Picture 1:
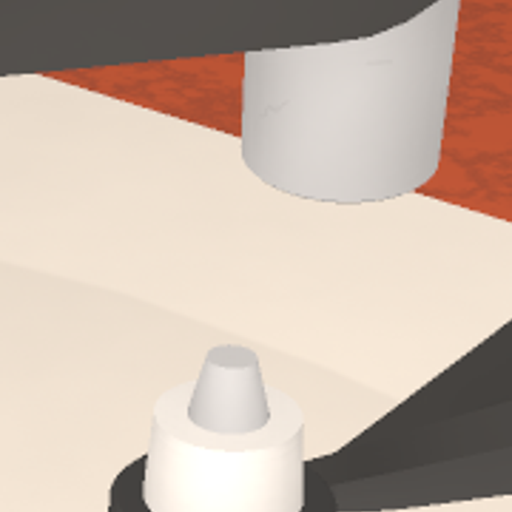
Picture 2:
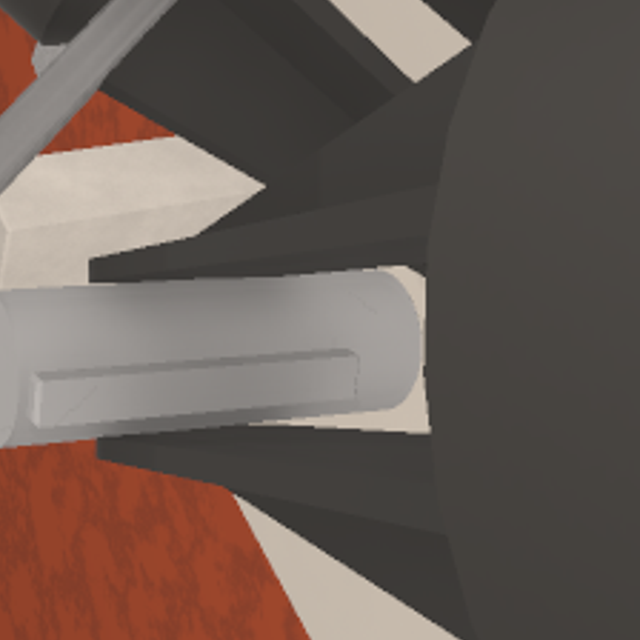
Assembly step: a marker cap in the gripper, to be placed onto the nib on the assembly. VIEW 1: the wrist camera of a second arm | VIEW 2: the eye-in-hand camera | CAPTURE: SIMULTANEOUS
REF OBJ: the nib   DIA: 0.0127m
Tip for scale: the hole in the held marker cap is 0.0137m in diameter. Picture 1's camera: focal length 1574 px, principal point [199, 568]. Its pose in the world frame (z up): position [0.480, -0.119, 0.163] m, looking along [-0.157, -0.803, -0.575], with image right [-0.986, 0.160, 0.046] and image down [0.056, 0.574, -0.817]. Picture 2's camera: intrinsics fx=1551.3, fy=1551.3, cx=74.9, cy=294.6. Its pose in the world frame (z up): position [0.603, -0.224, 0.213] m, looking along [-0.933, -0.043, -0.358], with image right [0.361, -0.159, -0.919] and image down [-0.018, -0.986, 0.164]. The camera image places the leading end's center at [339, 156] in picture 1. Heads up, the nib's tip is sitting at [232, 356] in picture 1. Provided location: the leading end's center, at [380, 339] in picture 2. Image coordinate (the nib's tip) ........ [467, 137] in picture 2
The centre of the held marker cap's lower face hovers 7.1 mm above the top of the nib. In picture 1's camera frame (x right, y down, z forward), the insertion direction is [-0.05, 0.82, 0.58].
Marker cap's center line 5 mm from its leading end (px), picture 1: [344, 100]
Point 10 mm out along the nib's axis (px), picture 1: [240, 230]
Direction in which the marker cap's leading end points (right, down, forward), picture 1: [-0.02, 0.75, 0.67]
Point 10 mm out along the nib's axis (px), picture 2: [391, 149]
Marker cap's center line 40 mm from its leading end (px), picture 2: [69, 363]
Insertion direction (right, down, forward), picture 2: [0.92, -0.16, 0.36]
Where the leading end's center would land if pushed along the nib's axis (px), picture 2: [431, 329]
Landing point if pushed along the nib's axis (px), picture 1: [331, 235]

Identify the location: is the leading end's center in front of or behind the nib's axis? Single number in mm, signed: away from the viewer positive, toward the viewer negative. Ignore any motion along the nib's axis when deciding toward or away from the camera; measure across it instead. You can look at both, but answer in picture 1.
24

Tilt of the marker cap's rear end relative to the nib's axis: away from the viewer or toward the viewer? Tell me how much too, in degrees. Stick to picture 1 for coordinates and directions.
Toward, 7 degrees

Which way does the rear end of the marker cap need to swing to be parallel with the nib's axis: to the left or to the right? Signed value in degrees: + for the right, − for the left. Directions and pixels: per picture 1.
1

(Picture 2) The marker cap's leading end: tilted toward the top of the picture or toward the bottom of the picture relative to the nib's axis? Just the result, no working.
Down

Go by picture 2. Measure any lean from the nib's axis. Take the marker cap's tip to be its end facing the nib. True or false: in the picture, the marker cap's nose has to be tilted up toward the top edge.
True
